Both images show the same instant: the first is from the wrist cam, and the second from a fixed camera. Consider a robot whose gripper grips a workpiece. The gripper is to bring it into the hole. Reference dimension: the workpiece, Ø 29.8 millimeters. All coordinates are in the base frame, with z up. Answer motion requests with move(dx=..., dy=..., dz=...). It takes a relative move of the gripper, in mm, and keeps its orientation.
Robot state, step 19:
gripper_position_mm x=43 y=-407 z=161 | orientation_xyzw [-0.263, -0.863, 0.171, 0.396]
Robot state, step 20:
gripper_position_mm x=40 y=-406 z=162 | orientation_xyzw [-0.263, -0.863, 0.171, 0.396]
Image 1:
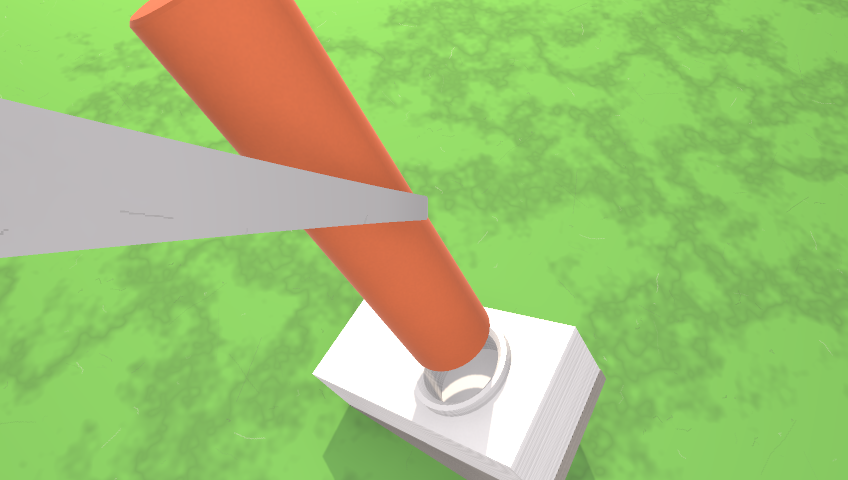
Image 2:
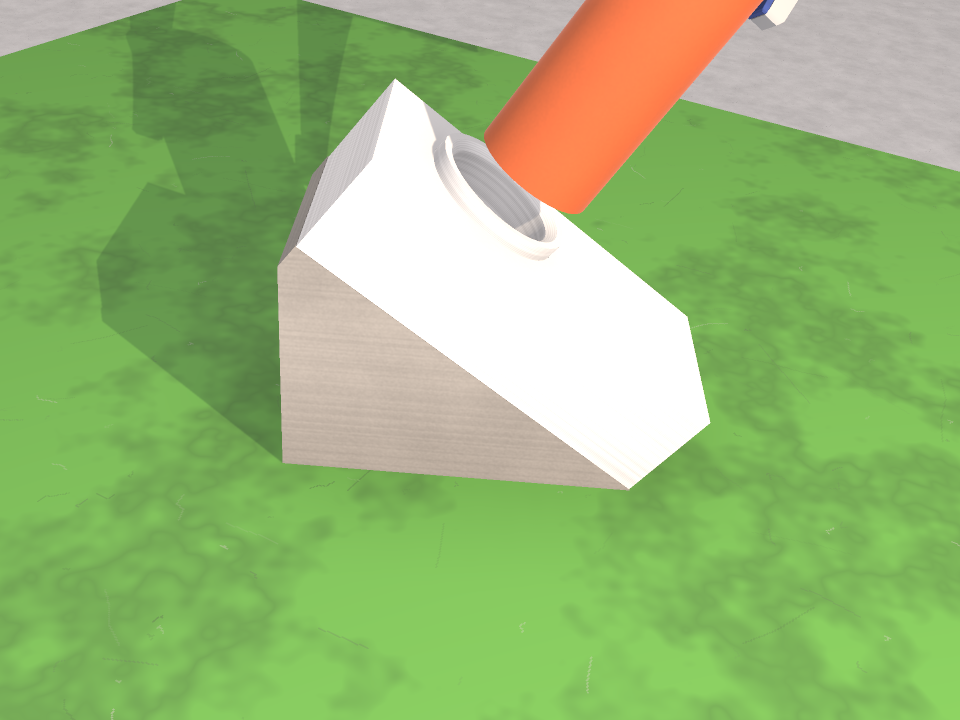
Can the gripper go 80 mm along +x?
move(dx=80, dy=0, dz=0)
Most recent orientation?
[-0.263, -0.863, 0.171, 0.396]
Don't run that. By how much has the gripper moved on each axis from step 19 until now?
x=-3 y=1 z=1
